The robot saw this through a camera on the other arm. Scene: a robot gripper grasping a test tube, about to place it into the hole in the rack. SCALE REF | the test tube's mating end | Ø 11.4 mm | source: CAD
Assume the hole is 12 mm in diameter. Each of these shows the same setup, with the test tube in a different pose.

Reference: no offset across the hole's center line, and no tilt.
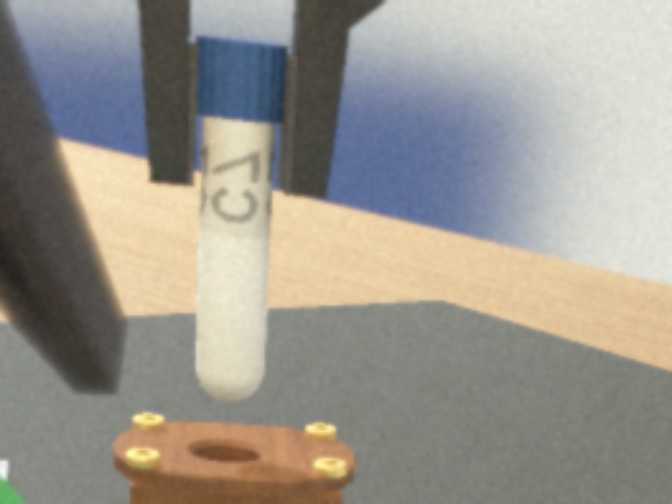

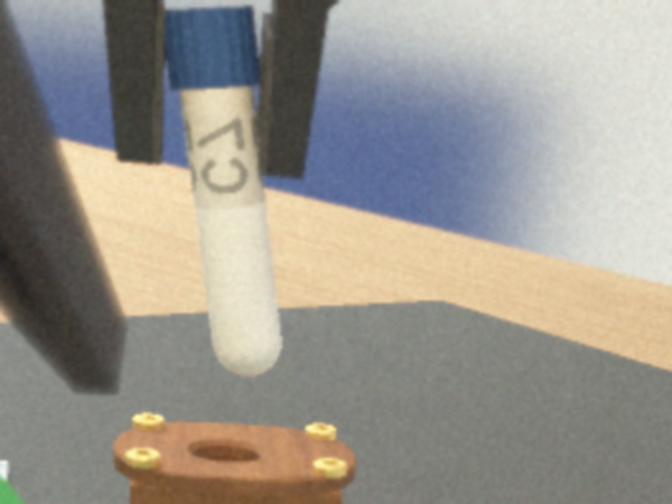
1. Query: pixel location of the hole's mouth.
x=227, y=450

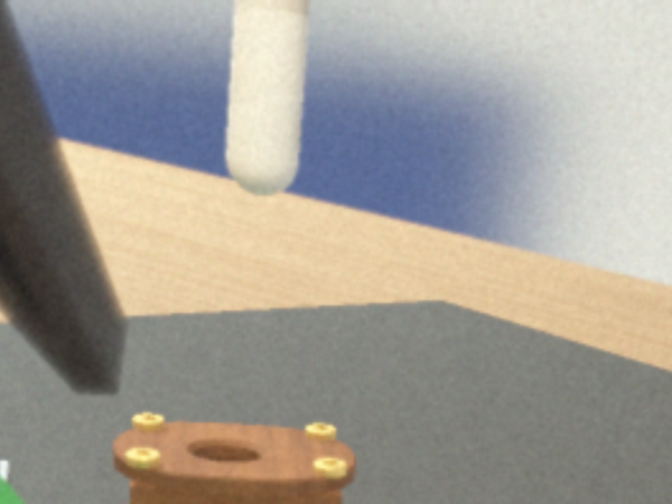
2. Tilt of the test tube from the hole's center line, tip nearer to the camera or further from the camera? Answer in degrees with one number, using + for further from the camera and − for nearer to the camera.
0
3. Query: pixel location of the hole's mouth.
x=227, y=450

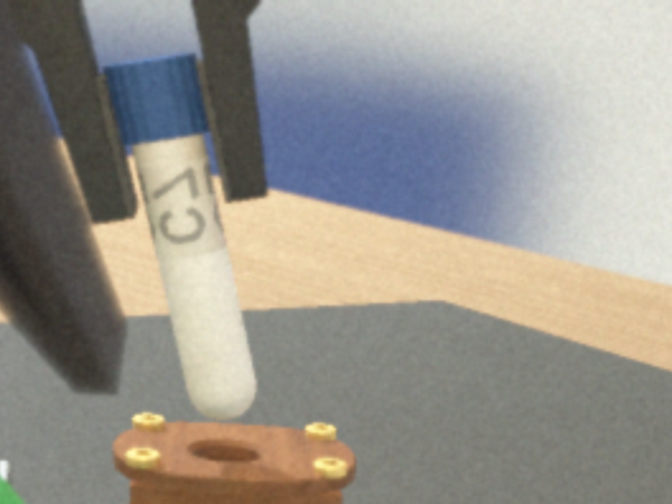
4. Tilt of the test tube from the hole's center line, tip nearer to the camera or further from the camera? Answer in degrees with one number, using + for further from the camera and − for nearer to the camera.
0
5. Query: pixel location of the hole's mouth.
x=227, y=450

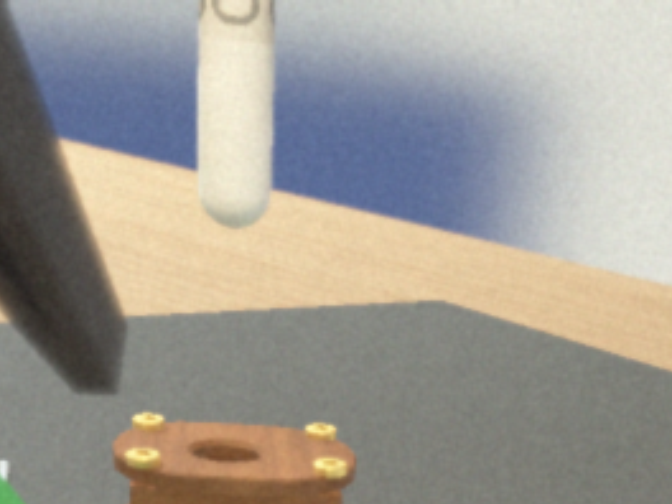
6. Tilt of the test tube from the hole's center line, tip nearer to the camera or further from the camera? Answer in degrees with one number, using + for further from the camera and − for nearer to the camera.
-1
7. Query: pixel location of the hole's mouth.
x=227, y=450

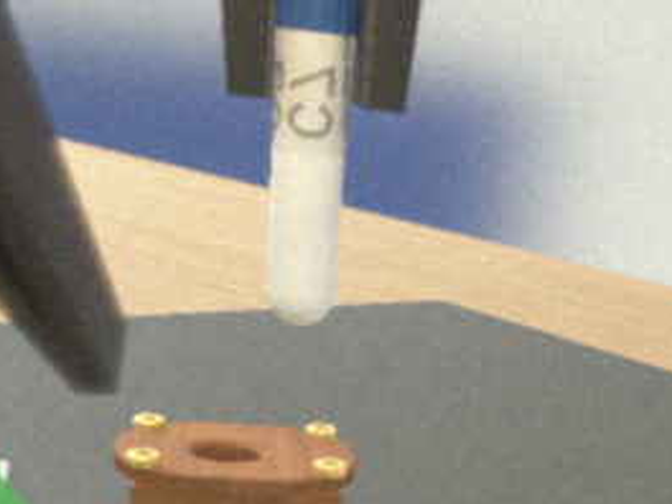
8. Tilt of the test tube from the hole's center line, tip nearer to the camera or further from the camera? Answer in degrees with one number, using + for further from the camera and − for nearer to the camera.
0
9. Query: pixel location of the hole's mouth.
x=227, y=450
